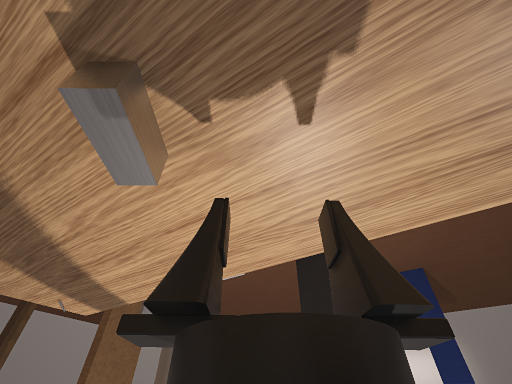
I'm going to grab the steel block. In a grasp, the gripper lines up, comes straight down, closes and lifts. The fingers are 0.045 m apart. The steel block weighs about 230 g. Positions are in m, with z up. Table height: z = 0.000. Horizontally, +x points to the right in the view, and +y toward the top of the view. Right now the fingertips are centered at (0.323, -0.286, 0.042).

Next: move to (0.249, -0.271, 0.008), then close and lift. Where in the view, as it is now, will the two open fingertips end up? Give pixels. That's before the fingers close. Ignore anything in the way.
(95, 139) and (180, 141)

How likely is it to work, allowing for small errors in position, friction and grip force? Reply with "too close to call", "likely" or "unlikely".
likely

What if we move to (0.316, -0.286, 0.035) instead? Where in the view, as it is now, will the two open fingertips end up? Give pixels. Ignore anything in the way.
(218, 197) and (306, 199)
